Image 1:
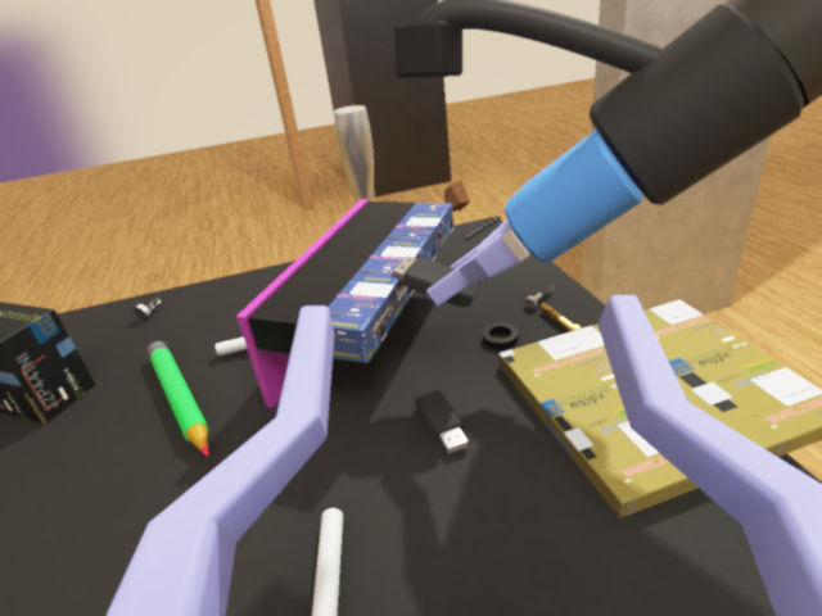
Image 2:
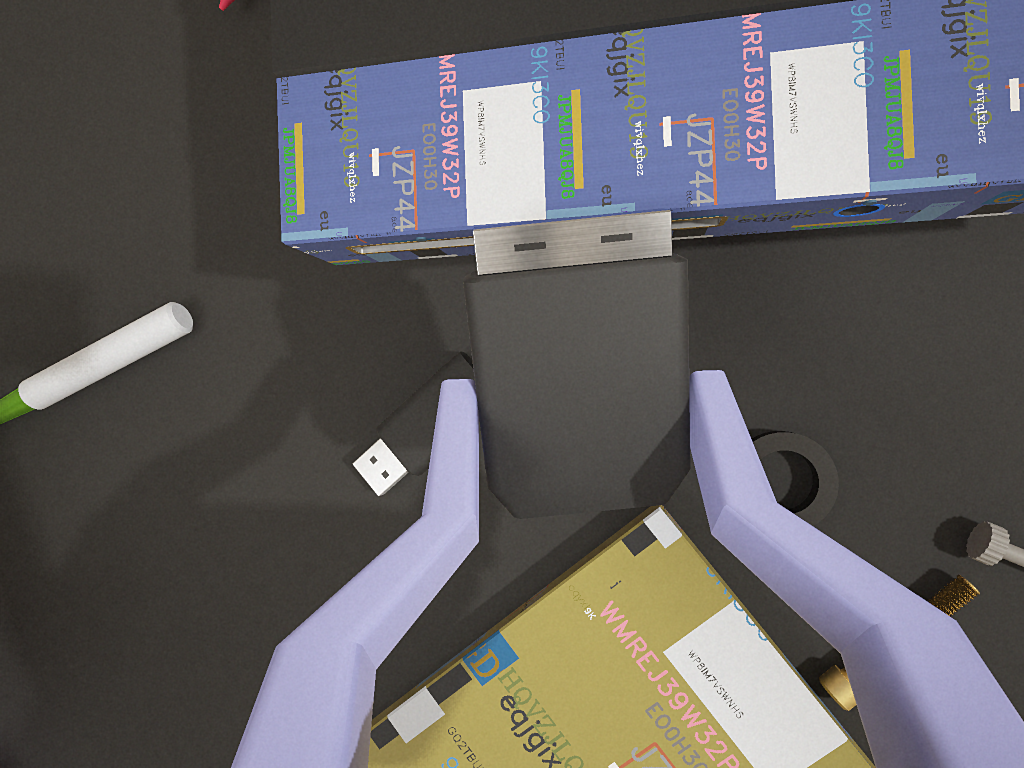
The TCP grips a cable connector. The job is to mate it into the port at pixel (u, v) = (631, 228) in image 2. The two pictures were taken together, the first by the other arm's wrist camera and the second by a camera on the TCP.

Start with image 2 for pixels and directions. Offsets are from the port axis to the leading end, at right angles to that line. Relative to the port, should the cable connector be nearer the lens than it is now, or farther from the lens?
Farther
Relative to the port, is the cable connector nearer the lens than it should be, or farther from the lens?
Nearer
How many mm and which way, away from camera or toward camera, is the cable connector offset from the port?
20.2 mm toward the camera.
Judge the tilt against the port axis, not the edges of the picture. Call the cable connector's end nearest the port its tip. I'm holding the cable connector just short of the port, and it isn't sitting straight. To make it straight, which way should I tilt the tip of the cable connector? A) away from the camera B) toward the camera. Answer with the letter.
A
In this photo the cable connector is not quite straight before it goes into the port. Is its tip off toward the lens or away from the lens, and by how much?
Toward the lens, 19.4°
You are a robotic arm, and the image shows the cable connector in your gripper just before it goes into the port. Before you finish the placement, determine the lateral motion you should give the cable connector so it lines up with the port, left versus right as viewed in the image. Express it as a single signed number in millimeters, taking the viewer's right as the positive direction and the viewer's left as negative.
+10.1 mm
